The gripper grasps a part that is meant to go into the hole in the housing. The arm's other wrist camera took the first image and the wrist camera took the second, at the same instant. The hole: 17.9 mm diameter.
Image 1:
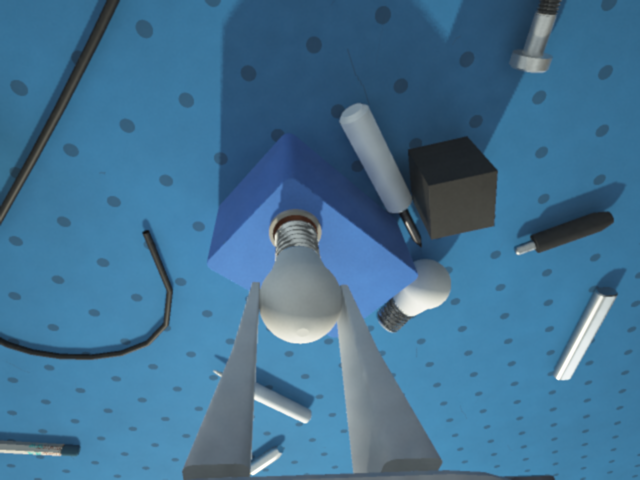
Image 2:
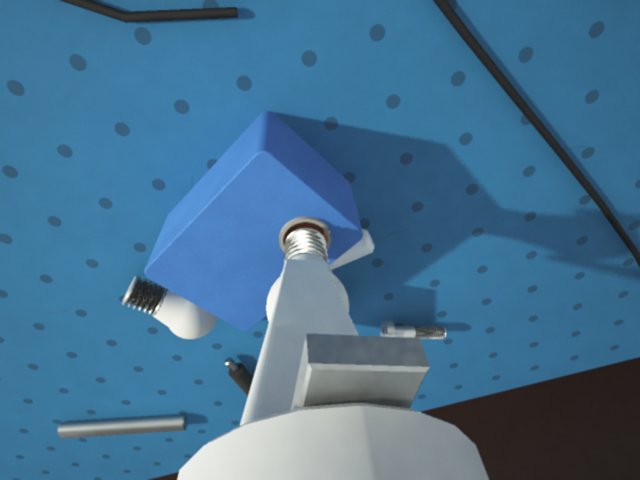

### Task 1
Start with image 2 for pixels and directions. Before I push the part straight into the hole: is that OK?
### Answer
Yes. It's lined up and straight, so slide it straight in.
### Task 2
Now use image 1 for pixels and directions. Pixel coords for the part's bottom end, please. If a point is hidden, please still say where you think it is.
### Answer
(296, 236)
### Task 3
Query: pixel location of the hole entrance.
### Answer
(295, 233)
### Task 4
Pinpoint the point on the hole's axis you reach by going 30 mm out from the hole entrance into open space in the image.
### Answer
(298, 285)
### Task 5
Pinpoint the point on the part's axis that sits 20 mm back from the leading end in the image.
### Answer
(298, 270)
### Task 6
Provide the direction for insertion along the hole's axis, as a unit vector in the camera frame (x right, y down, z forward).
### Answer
[-0.09, -0.61, 0.79]
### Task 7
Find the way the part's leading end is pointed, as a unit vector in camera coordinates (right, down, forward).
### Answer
[-0.09, -0.62, 0.78]
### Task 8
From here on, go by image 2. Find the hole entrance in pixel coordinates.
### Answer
(305, 240)
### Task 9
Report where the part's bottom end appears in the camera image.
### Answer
(305, 244)
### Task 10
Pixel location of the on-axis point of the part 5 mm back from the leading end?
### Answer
(305, 251)
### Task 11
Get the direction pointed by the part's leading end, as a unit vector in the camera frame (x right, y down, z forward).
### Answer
[-0.06, -0.61, 0.79]
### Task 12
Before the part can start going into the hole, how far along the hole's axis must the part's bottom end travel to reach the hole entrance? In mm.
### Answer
2.0 mm
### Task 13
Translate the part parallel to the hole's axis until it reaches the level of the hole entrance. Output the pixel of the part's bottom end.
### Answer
(305, 241)
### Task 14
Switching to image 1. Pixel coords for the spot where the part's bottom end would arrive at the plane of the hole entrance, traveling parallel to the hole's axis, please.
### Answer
(296, 233)
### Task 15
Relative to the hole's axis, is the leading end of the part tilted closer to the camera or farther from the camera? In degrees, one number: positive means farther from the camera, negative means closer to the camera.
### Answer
-1
